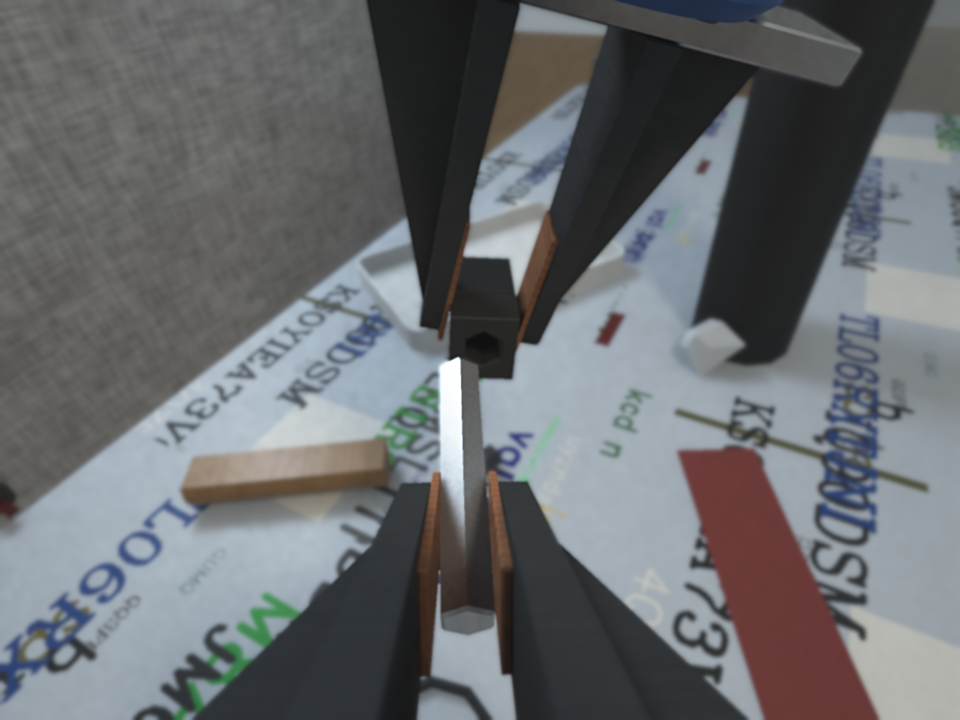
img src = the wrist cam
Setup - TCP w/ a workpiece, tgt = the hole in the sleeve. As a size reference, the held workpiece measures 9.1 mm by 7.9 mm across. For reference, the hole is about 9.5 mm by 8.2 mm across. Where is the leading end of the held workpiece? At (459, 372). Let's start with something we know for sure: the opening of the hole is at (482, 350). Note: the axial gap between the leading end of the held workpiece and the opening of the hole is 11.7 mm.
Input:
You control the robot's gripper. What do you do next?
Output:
Tilt the workpiece's back end 6° closer to the camera, pivoting on its leading end. Twist it 4° clockwise, as seen from its back end. Shift the workpiece 5.3 mm right and 2.4 mm farther from the camera. Then push it straight in.
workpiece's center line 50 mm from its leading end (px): (467, 598)
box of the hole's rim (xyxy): [464, 334, 500, 365]
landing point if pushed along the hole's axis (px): (459, 342)
